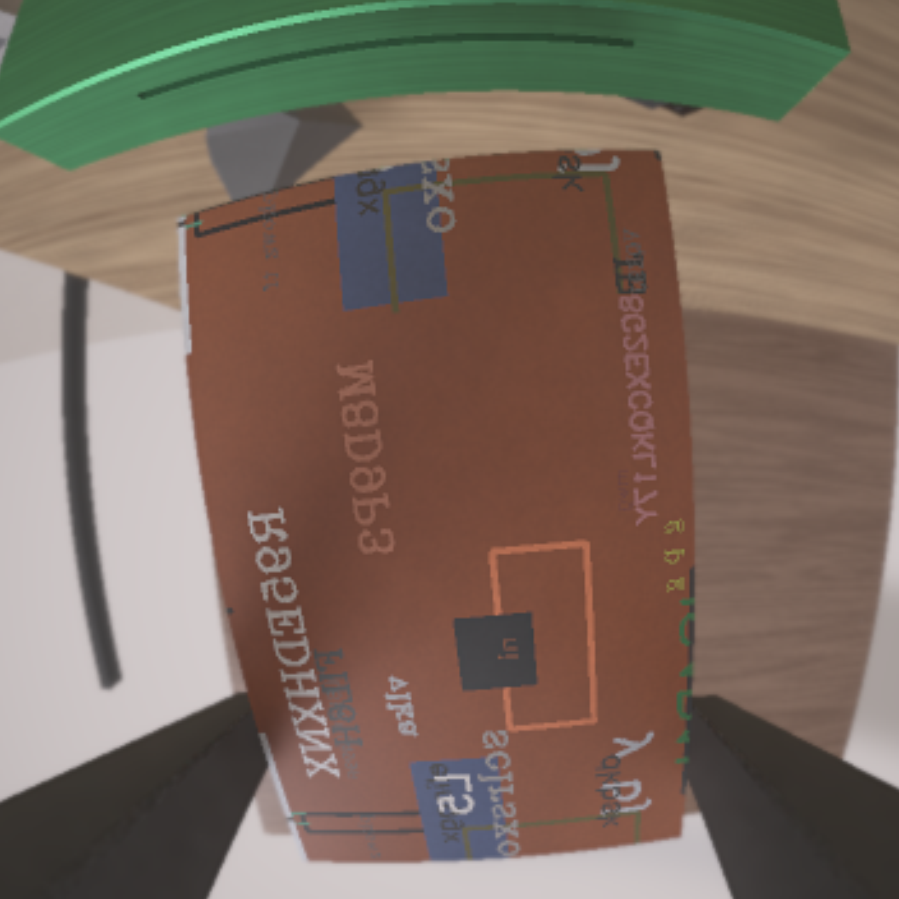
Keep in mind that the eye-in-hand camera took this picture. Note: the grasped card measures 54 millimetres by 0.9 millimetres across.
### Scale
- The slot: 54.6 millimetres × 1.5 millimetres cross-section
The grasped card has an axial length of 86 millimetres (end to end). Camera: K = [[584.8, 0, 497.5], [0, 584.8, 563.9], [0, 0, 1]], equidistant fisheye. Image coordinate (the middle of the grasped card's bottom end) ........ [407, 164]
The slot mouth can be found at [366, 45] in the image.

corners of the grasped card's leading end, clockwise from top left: [188, 213], [647, 148], [645, 152], [191, 215]
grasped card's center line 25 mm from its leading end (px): [428, 387]
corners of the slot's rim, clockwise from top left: [142, 92], [628, 39], [625, 47], [148, 97]
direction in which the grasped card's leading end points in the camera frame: [-0.10, -0.96, -0.26]
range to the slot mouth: 6.9 cm
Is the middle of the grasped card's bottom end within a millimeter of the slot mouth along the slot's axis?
no
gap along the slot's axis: 13 mm
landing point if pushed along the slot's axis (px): [411, 71]
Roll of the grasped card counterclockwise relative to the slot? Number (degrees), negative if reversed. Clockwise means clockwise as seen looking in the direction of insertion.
-1
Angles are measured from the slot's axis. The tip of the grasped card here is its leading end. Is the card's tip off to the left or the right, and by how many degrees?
The left, 6°
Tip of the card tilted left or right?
Left
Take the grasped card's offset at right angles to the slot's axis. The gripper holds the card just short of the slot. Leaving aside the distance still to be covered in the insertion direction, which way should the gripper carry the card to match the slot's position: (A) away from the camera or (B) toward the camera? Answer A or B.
B
